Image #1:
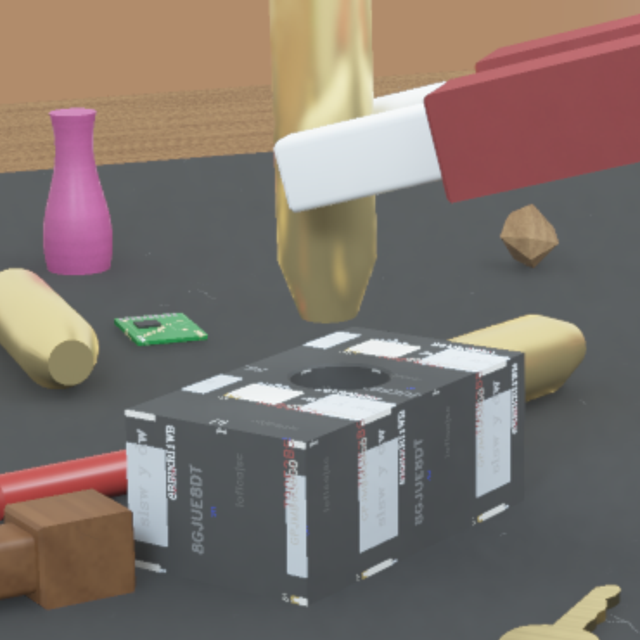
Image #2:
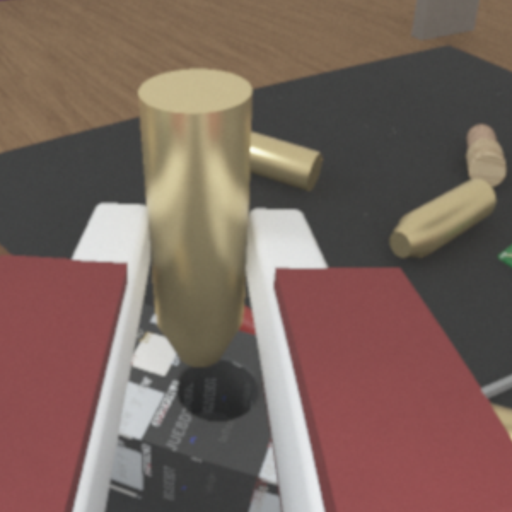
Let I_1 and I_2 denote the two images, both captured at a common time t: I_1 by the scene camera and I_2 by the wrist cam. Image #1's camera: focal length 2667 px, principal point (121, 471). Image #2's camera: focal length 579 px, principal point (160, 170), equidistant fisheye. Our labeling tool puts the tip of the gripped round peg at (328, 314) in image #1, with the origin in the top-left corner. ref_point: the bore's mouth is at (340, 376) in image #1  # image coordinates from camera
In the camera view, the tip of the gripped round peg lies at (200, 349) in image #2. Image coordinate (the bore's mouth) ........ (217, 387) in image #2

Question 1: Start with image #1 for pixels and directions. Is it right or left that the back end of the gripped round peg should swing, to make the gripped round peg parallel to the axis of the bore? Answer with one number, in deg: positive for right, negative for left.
0.8
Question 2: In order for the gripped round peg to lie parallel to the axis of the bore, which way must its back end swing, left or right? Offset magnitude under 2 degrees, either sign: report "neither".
neither
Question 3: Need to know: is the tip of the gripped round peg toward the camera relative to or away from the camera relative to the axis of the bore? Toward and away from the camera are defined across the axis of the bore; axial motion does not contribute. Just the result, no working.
Toward
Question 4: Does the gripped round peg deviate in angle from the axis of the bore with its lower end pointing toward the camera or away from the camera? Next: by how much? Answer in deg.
Away, 3.0 degrees
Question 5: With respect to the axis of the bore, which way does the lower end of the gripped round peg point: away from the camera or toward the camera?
Away
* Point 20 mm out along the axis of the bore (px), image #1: (339, 296)
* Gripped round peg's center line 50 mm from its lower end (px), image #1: (323, 110)
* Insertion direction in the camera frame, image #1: [0.03, 0.96, 0.29]
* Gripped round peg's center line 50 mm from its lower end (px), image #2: (197, 205)
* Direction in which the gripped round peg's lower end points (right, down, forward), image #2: [0.05, 0.86, 0.51]
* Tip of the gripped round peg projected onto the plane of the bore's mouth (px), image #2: (197, 385)
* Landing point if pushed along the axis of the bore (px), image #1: (329, 382)
